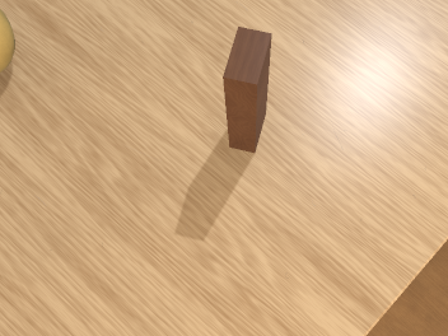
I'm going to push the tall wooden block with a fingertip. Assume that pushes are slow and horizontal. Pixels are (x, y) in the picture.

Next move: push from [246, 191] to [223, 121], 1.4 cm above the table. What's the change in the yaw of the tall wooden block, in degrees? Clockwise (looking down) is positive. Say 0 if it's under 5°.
37

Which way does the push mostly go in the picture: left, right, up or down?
up
